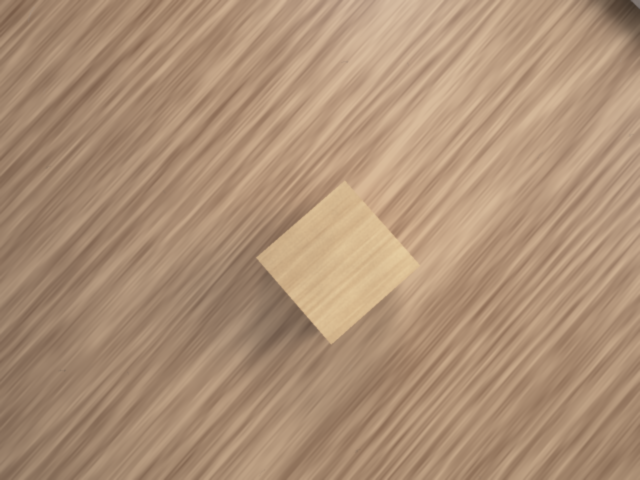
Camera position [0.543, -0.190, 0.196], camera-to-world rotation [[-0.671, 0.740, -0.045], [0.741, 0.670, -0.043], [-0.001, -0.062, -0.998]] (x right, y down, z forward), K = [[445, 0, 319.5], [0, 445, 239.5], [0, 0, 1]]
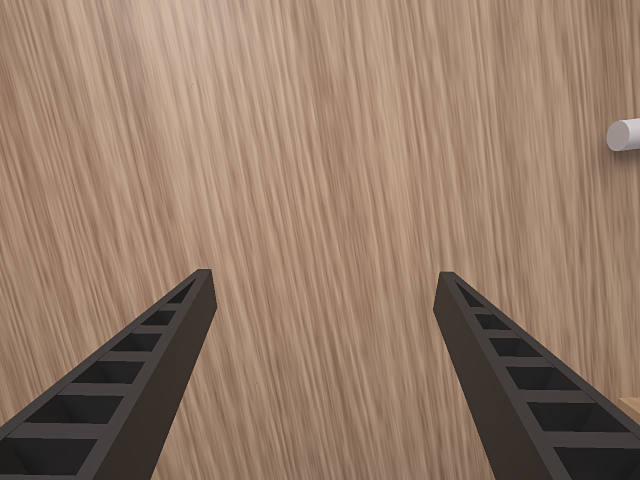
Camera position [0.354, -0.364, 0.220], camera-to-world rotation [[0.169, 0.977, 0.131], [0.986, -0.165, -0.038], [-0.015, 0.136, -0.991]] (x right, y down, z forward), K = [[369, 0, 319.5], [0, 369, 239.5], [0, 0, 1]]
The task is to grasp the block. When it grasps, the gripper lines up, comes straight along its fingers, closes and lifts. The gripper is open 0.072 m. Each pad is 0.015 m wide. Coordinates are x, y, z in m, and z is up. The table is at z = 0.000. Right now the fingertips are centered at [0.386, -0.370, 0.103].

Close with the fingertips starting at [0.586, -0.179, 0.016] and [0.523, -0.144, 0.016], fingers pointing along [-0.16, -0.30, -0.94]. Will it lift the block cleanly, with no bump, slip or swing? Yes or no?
No
